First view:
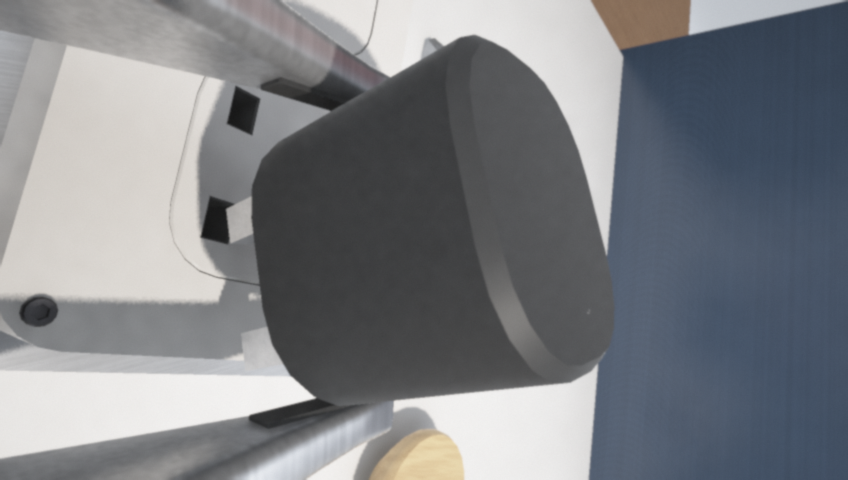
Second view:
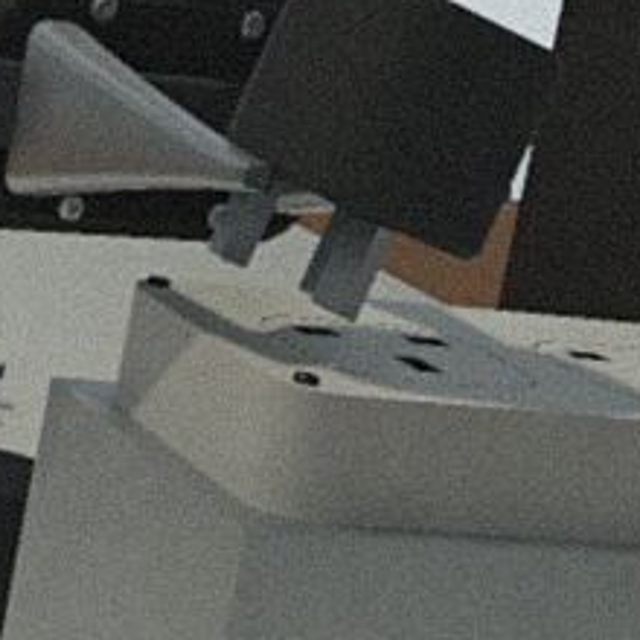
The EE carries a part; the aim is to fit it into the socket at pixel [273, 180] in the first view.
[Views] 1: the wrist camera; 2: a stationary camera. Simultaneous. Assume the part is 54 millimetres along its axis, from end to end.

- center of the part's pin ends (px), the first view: (287, 286)
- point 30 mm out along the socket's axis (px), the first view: (381, 169)
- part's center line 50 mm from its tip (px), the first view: (523, 211)
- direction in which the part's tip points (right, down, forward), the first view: [-0.80, 0.25, 0.55]
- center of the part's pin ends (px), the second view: (304, 297)
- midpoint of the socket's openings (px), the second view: (397, 351)
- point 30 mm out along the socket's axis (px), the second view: (432, 182)
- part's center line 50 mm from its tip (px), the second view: (429, 26)
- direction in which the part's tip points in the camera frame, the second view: [-0.41, 0.91, 0.04]
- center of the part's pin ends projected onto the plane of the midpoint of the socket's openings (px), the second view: (295, 345)
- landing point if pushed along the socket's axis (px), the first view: (261, 283)
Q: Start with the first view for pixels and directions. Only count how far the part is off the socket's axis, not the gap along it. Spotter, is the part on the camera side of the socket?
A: Yes
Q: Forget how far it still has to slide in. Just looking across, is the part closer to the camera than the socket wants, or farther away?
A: closer
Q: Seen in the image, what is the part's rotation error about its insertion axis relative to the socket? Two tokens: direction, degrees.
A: anticlockwise 11
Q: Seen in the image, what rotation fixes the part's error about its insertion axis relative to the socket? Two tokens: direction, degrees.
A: clockwise 11
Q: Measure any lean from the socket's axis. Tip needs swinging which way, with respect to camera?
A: Away from the camera.
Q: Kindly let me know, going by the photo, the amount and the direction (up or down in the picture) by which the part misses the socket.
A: Down, 20.8 mm
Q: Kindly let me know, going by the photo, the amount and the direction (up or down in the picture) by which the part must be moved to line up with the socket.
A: Up, 20.8 mm
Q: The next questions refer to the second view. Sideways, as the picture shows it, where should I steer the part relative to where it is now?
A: Further right
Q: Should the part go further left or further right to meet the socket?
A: right
